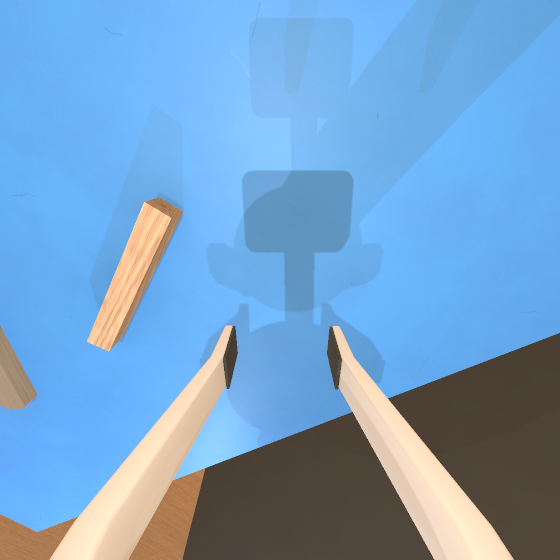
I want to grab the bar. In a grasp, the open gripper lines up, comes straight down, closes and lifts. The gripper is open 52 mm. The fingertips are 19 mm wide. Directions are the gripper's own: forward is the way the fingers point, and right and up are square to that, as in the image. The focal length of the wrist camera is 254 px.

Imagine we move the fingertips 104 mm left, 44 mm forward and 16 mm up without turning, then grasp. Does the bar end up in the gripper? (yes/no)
yes

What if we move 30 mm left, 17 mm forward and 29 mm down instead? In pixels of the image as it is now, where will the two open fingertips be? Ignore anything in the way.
[200, 357] and [276, 358]

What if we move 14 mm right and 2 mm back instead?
[261, 342] and [354, 342]

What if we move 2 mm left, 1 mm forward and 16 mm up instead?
[232, 314] and [326, 315]

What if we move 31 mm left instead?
[182, 339] and [273, 339]

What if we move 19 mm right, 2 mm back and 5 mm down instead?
[269, 349] and [360, 349]
